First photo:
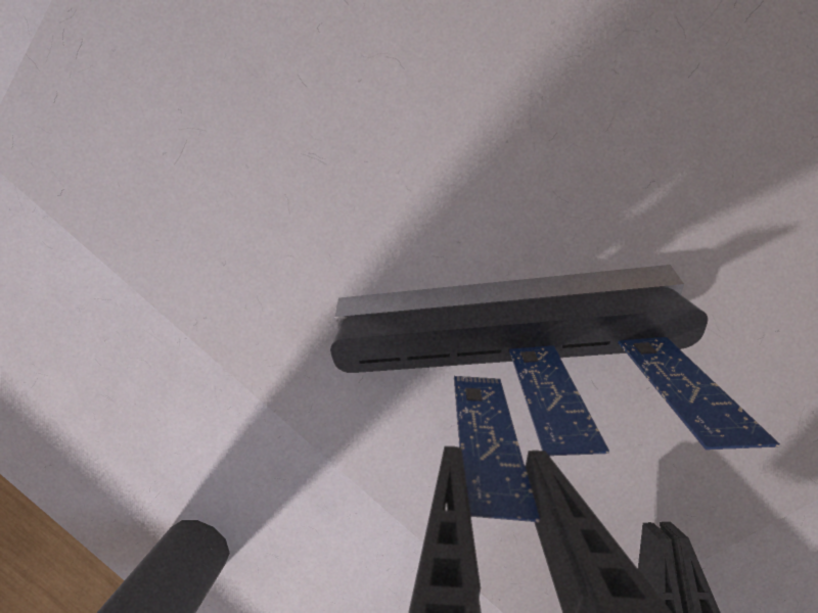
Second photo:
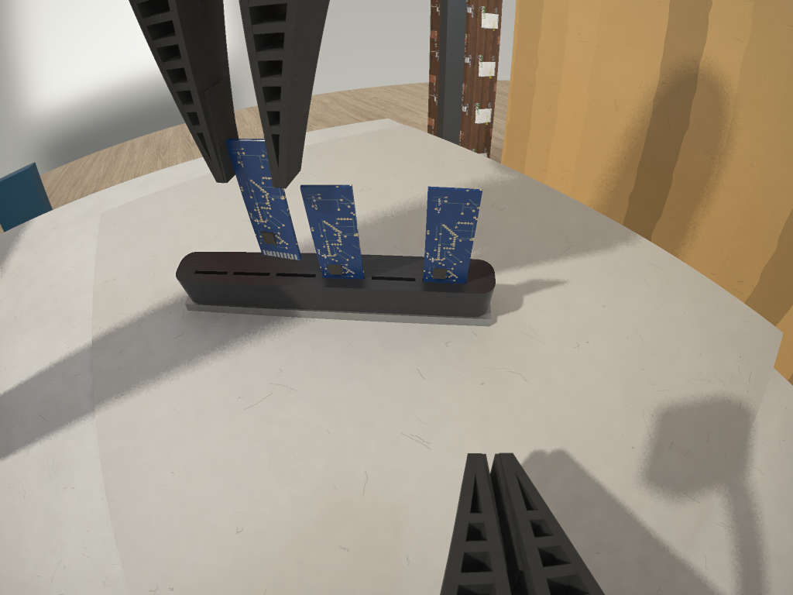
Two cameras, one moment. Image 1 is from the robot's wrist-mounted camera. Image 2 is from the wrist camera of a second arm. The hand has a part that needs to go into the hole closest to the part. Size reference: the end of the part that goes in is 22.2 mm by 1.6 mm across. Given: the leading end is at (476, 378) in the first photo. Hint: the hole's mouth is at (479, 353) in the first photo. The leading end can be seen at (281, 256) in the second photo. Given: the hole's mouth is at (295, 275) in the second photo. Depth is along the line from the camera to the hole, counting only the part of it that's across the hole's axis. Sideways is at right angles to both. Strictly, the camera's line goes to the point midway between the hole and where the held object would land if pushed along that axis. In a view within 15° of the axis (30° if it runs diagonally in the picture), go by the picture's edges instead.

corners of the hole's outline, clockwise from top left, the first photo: (457, 353), (501, 349), (501, 353), (457, 356)
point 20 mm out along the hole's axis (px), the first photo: (484, 379)
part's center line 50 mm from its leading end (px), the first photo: (492, 467)
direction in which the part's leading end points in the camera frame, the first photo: [0.07, -0.43, 0.90]
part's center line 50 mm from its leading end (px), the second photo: (257, 174)
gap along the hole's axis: 17.2 mm
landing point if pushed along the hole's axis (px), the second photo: (289, 277)
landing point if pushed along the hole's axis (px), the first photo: (473, 356)

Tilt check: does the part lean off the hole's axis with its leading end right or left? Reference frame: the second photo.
left

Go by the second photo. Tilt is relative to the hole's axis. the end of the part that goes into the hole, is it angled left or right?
left

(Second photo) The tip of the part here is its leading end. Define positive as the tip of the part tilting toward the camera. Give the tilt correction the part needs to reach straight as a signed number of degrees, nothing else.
-3.5

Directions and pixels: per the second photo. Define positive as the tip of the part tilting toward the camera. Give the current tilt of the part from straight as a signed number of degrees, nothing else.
3.5

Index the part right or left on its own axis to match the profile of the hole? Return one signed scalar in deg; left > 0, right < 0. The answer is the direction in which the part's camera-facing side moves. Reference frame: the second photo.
-9.3

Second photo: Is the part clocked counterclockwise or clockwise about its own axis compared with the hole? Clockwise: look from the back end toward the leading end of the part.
clockwise

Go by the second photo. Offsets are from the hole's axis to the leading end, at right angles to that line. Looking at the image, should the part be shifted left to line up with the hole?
No

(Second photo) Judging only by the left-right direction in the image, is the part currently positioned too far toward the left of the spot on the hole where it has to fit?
Yes
